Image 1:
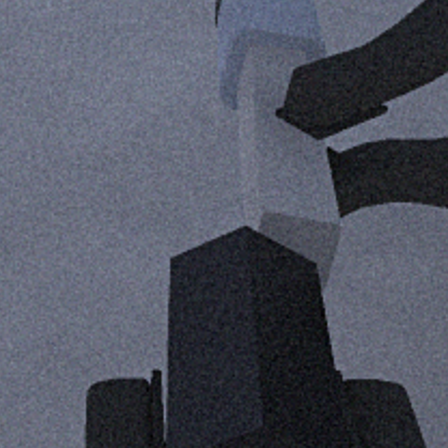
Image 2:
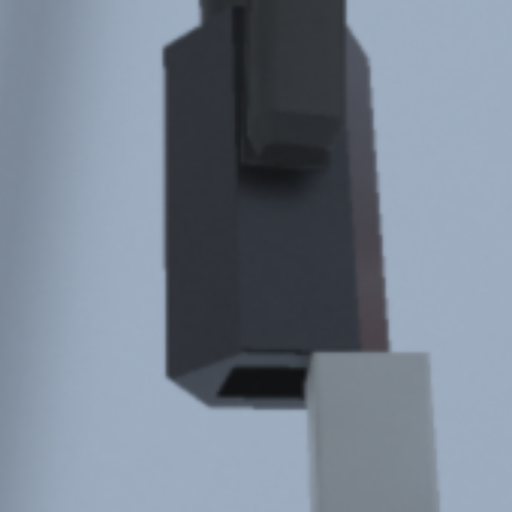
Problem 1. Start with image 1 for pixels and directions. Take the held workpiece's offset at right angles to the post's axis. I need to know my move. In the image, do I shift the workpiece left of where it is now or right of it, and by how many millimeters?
Right of it, 6.7 mm
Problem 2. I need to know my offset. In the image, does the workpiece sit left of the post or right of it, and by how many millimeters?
Left of it, 6.7 mm
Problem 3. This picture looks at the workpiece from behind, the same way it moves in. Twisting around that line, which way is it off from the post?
Counterclockwise.
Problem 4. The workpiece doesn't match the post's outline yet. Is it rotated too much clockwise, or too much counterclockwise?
It's rotated too much counterclockwise.
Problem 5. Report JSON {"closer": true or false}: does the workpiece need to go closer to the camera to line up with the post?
{"closer": true}
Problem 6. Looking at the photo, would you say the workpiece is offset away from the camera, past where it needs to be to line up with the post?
Yes
